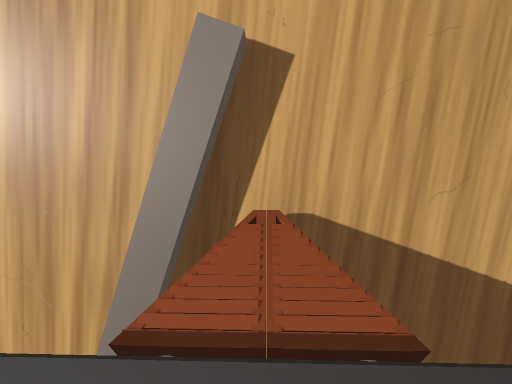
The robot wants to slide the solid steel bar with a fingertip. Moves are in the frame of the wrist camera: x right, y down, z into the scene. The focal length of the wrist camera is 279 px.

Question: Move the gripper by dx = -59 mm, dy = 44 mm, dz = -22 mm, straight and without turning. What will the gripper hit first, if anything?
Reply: Nothing
